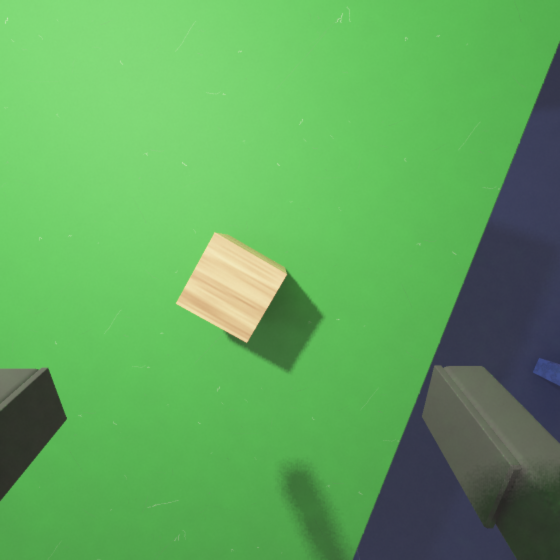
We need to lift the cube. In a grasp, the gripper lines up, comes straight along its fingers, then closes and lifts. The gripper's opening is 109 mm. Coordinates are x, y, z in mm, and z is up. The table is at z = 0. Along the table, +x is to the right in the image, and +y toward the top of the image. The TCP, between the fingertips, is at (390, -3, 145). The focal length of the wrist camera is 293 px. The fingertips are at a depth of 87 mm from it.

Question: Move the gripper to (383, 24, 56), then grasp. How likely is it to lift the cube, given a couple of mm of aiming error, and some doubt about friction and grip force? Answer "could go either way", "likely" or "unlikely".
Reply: unlikely
